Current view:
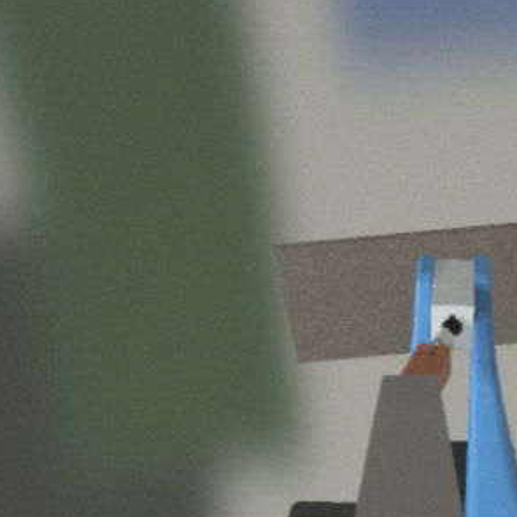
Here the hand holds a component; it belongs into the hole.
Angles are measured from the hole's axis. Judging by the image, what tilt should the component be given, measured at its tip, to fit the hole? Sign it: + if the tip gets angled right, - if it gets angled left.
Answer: -15°
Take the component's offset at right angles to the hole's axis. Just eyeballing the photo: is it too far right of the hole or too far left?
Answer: It's too far left.
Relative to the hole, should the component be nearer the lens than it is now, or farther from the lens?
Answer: Farther
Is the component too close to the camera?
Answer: Yes.
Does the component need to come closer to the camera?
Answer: No.
